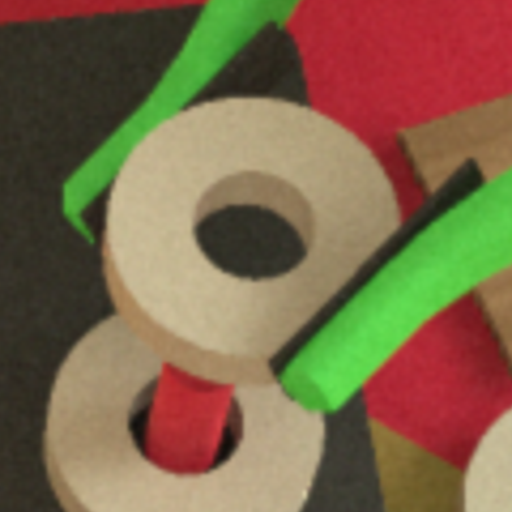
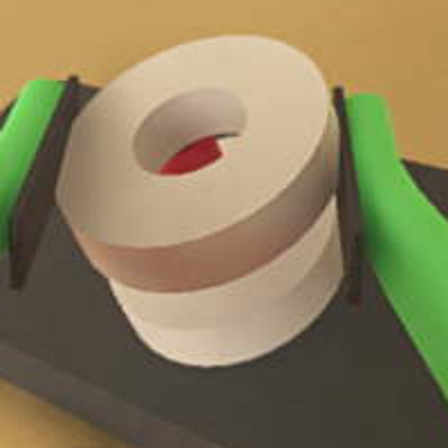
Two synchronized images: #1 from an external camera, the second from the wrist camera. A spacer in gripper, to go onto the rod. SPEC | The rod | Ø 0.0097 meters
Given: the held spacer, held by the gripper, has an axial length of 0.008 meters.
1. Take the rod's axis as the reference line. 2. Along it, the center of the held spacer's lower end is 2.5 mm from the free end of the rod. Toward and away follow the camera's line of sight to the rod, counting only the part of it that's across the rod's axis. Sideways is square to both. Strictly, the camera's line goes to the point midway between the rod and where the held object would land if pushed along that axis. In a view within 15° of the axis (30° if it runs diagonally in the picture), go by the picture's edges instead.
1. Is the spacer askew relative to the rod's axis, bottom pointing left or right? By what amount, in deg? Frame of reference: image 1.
right, 1°
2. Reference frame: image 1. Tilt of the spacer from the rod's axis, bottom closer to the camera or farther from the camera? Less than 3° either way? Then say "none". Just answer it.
none
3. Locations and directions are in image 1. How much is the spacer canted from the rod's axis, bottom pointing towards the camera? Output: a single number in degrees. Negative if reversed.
0
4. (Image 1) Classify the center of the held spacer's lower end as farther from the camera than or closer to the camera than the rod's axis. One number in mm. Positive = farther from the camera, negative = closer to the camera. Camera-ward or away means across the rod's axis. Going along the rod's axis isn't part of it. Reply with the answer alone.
+14.3
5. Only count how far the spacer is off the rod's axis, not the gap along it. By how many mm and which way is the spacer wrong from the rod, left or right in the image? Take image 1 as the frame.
1.9 mm right
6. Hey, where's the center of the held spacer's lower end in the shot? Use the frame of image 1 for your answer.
(246, 257)
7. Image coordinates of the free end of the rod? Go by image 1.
(203, 358)
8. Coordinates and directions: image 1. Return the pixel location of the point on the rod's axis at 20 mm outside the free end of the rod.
(222, 285)
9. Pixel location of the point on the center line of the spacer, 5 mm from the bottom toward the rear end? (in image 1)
(250, 238)
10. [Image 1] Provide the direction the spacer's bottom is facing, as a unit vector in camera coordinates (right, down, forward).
[0.01, 0.32, 0.95]
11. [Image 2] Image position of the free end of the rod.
(176, 132)
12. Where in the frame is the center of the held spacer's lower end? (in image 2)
(209, 176)
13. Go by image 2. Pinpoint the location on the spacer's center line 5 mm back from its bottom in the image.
(197, 149)
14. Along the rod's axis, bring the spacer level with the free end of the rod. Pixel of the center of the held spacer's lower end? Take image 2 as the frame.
(215, 188)
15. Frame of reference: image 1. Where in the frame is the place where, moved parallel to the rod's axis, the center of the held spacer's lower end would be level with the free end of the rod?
(243, 266)
